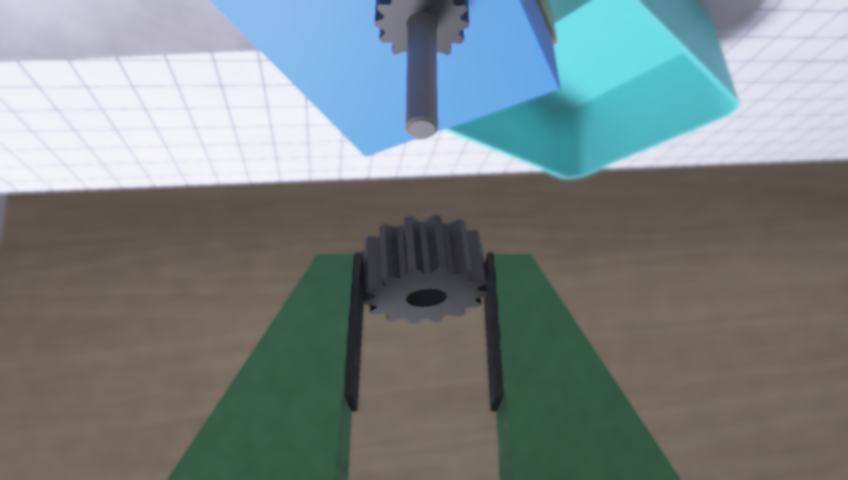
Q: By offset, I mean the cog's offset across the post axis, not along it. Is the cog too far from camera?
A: Yes
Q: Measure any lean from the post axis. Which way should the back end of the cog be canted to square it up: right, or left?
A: It should be canted left.
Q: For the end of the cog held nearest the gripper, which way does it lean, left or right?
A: right
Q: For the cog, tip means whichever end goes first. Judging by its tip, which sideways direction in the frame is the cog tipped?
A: Left
